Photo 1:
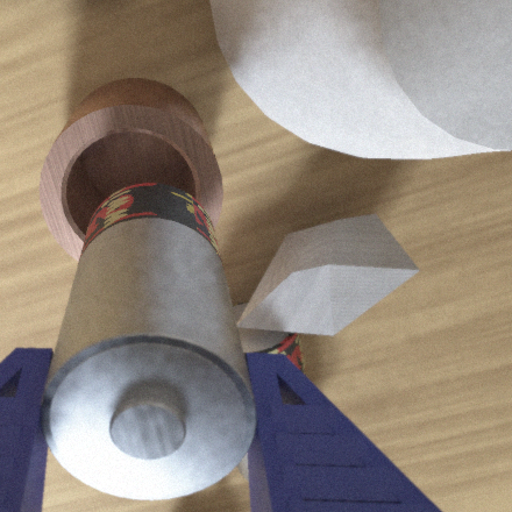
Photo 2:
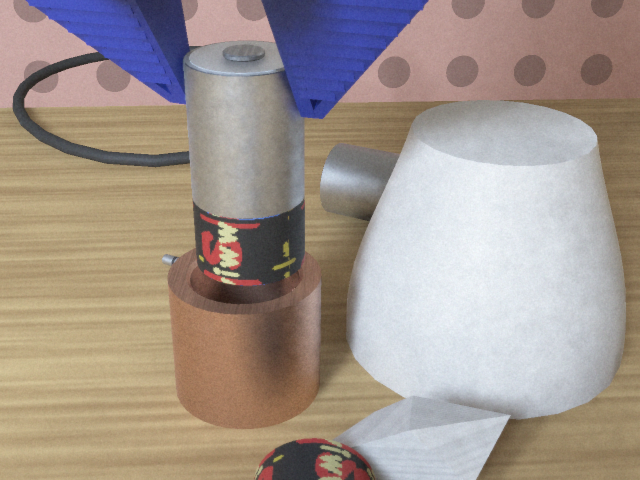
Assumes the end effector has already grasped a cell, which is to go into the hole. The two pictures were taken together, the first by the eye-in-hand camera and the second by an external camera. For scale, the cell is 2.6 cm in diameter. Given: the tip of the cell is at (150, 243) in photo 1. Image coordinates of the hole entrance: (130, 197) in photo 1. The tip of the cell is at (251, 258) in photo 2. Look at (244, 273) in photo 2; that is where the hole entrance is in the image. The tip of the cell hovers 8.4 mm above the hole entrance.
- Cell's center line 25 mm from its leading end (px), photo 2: (247, 163)
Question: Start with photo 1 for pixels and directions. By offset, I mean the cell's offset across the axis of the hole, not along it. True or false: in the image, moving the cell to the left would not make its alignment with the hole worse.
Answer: True
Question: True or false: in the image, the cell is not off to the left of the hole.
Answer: True
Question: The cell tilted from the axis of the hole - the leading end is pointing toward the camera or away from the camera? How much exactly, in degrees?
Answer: 0°
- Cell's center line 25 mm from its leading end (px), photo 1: (149, 310)
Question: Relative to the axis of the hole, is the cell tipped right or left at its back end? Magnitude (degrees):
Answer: 0°
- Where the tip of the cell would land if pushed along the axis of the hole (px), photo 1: (150, 226)
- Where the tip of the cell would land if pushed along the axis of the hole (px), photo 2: (251, 288)
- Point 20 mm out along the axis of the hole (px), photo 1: (126, 237)
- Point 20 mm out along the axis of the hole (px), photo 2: (242, 201)
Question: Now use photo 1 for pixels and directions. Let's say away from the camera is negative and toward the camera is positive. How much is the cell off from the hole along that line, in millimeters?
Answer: -6.4 mm
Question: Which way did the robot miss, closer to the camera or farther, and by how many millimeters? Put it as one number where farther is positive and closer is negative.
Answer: +6.4 mm
